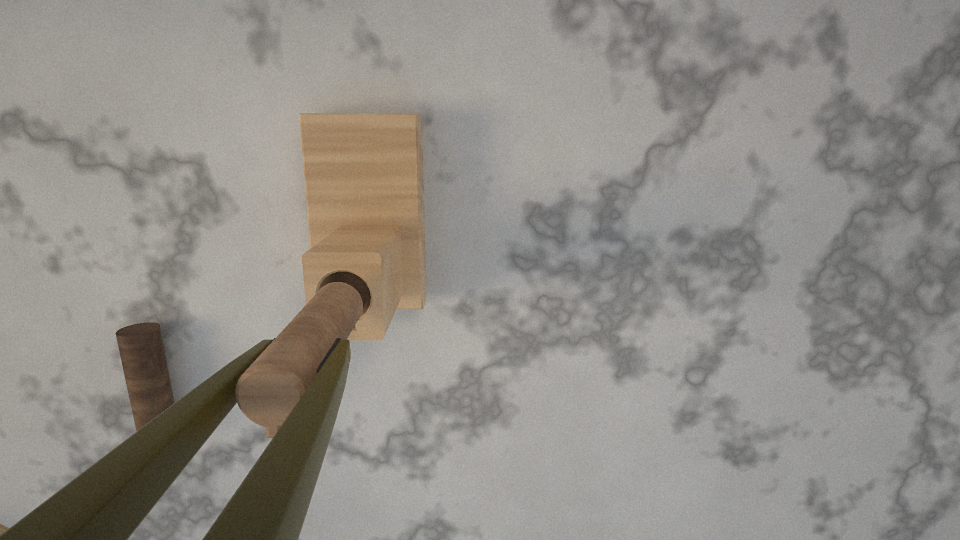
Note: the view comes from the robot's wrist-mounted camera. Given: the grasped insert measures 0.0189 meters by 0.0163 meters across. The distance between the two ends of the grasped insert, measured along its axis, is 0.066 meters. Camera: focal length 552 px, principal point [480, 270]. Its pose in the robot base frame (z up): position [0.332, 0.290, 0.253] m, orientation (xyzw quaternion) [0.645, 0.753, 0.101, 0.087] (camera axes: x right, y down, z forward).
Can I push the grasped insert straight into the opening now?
Yes. It's lined up and straight, so slide it straight in.
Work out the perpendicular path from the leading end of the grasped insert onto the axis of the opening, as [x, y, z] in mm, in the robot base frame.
[-0.4, 0.0, 0.0]
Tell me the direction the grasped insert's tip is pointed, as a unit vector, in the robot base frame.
[-0.01, 0.00, -1.00]
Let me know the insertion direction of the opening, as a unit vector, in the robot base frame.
[0.00, 0.00, -1.00]
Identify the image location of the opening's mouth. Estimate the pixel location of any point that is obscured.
[343, 297]
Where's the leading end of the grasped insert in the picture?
[339, 303]
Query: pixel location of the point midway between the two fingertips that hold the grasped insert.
[308, 346]
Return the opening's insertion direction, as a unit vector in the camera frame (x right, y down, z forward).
[0.00, -0.26, 0.96]
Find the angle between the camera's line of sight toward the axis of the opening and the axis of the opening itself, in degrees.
23 degrees
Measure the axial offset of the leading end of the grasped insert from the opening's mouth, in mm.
5.8 mm
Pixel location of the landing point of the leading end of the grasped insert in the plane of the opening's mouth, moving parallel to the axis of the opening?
[343, 298]
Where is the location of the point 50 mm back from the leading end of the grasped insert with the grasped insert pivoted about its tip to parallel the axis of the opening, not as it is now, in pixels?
[291, 367]
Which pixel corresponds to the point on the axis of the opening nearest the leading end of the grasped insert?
[339, 302]
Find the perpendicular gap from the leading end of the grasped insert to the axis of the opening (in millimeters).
0.4 mm
